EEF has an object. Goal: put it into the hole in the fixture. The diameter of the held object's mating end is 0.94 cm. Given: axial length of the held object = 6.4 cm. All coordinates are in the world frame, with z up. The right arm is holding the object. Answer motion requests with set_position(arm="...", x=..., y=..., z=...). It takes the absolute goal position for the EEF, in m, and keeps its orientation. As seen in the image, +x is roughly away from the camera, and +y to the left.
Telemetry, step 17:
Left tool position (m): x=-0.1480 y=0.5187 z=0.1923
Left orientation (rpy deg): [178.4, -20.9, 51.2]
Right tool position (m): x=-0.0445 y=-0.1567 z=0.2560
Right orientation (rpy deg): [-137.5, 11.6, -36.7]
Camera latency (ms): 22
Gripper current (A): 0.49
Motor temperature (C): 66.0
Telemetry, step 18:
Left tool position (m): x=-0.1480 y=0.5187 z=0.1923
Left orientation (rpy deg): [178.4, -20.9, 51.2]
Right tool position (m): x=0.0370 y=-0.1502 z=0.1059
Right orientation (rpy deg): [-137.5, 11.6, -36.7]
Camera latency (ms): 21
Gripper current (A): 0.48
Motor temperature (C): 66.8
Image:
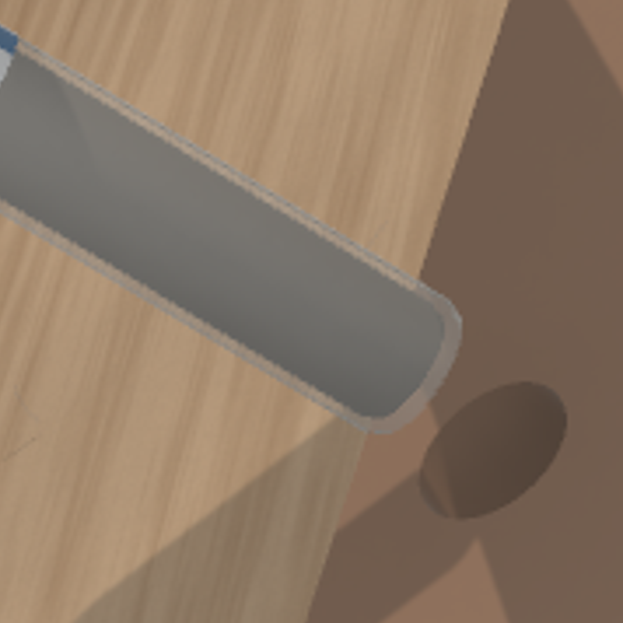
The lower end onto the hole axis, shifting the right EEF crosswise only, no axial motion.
set_position(arm="right", x=0.0370, y=-0.1502, z=0.1059)
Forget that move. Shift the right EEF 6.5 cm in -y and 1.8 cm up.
set_position(arm="right", x=0.0370, y=-0.2152, z=0.1239)
